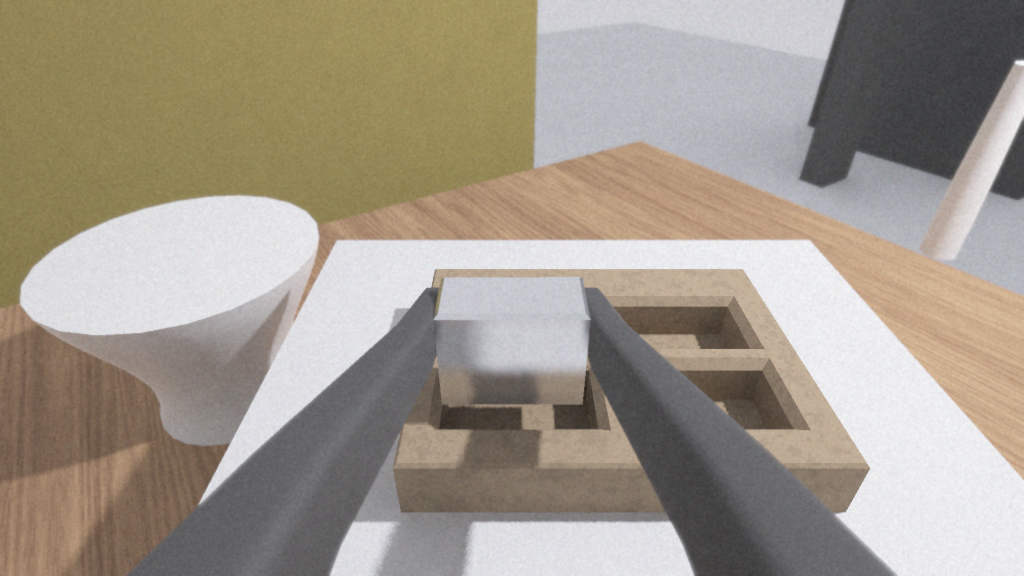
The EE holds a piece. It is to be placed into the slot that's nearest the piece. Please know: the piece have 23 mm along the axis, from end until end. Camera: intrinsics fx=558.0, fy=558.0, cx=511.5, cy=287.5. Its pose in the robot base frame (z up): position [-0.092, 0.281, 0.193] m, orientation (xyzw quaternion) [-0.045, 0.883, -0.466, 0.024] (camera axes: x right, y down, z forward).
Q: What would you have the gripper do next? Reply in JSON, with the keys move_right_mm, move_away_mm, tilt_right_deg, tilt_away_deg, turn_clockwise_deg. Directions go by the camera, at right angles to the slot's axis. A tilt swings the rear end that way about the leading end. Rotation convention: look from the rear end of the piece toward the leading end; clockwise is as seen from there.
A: {"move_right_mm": 1.3, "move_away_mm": -0.9, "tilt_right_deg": 0, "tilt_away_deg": 0, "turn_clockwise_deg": 0}
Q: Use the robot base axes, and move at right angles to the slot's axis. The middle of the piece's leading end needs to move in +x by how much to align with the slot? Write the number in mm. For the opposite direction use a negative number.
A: -1
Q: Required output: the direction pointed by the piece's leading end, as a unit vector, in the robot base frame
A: [0.00, 0.00, -1.00]
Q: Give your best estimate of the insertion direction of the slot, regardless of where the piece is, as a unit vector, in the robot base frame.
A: [0.00, 0.00, -1.00]
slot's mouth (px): (518, 391)
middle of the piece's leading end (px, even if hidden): (512, 383)
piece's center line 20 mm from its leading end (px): (511, 307)
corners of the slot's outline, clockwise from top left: (446, 363), (589, 363), (599, 422), (438, 422)
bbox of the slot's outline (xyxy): [438, 363, 599, 422]
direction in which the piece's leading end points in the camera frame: [0.00, 0.83, 0.56]
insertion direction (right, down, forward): [0.00, 0.83, 0.56]
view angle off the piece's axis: 46°
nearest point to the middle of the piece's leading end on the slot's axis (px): (518, 386)
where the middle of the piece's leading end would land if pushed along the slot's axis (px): (512, 388)
